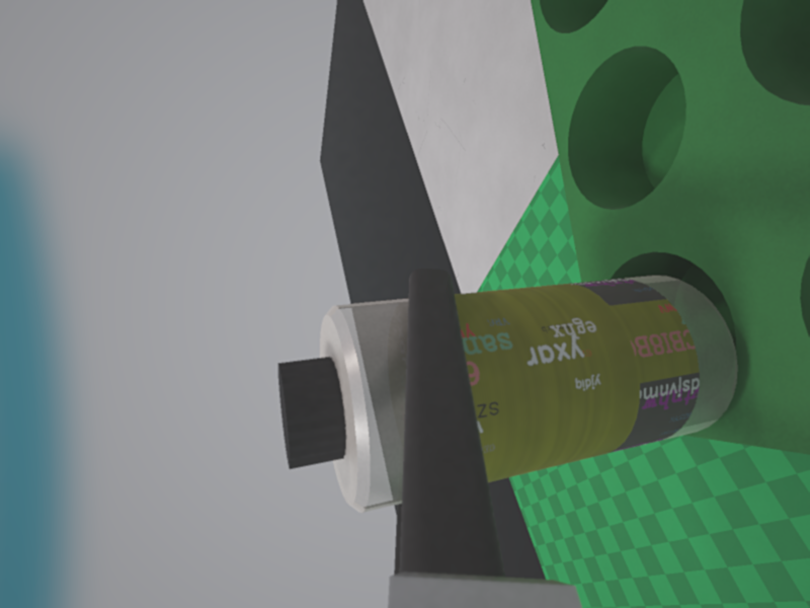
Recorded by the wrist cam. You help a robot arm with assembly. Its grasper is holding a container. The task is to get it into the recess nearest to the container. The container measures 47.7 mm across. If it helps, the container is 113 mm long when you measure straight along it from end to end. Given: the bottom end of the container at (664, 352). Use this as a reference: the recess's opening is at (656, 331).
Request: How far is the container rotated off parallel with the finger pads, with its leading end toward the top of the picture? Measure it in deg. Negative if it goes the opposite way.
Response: -1
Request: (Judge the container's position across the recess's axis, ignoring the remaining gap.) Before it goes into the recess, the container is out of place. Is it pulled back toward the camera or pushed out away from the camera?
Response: Pulled back
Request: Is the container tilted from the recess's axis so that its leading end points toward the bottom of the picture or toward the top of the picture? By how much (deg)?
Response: 1° down
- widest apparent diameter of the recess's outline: 163 px
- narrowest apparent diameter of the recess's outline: 131 px
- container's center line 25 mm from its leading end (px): (597, 363)
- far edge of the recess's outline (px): (602, 342)
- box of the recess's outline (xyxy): [599, 252, 735, 410]
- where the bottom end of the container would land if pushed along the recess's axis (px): (670, 351)
